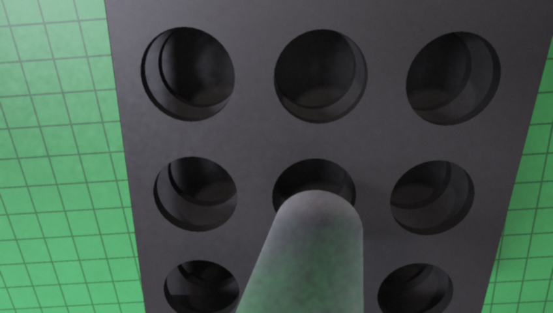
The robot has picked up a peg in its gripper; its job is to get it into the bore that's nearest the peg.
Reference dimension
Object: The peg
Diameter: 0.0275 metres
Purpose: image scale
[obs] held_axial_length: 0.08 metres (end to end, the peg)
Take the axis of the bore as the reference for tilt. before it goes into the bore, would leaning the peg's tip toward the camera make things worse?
no

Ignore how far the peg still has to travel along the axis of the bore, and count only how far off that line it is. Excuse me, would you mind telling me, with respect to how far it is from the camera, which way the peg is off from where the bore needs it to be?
Too far from the camera

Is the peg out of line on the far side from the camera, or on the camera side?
On the far side from the camera, 3.3 mm.

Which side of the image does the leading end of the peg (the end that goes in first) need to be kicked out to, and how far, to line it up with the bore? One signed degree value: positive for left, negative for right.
11°
